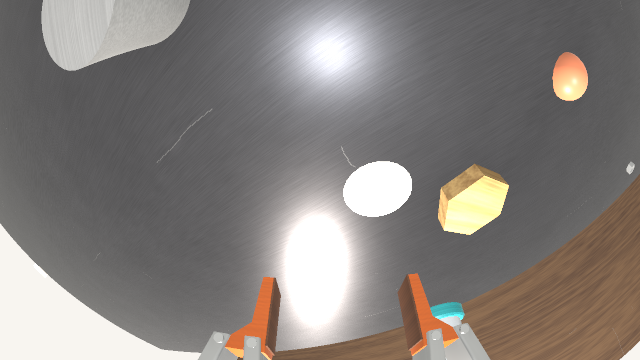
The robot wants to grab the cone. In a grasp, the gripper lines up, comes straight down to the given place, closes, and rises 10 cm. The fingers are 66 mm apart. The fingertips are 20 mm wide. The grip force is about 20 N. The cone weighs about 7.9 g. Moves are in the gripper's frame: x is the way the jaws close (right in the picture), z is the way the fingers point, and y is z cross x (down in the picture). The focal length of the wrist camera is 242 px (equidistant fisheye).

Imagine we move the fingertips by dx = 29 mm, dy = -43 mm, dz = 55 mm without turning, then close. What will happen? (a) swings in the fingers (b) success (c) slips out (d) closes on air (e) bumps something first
d

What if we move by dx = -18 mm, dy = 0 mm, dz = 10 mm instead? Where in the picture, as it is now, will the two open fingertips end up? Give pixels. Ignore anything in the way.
(250, 270) and (368, 271)

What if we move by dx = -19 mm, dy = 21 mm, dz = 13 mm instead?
(256, 283) and (361, 284)

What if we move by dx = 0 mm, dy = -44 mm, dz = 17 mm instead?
(270, 205) and (415, 204)

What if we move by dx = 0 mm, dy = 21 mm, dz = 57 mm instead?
(291, 233) and (379, 232)
